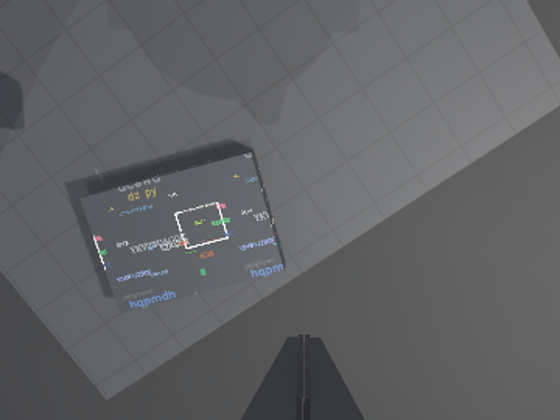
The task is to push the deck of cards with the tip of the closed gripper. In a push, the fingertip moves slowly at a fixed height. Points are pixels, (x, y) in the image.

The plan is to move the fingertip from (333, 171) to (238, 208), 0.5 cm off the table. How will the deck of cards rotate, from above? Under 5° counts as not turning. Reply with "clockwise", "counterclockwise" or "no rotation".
no rotation
